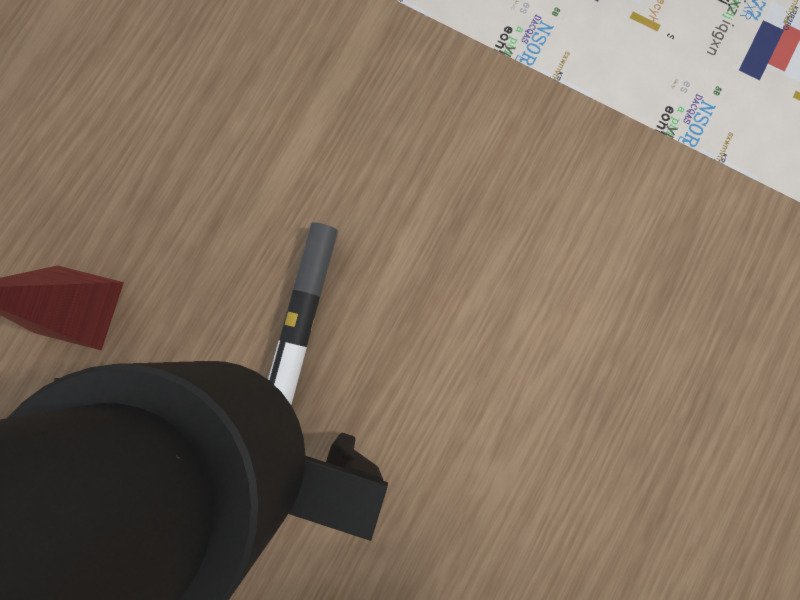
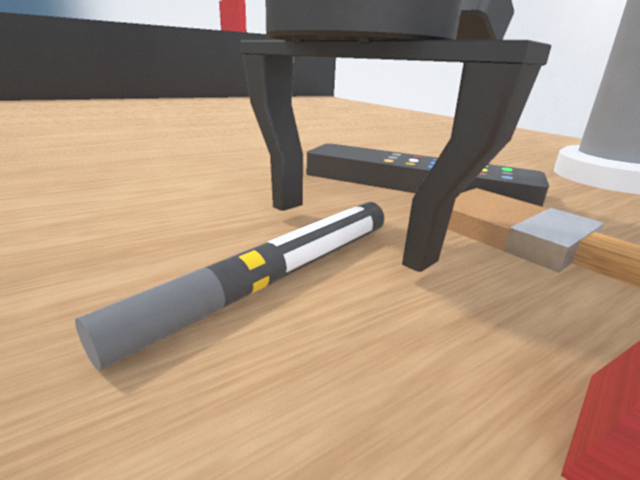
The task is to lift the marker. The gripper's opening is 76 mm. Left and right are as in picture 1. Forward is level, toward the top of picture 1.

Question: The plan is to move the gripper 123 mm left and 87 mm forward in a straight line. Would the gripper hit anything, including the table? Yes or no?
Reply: Yes
